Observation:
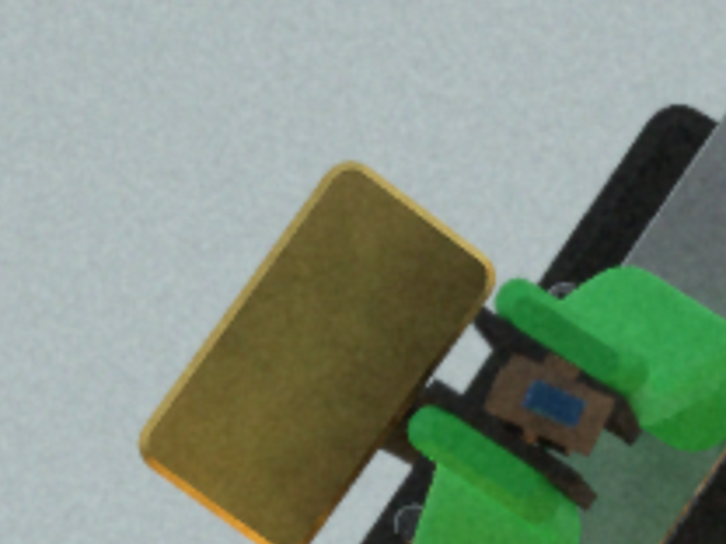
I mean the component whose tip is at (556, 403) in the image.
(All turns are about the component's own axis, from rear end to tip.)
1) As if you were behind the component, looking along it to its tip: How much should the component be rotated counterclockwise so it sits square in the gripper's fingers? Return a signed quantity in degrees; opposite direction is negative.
9.6
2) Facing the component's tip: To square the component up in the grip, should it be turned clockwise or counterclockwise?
clockwise
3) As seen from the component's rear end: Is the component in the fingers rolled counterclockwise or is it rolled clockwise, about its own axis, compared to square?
clockwise
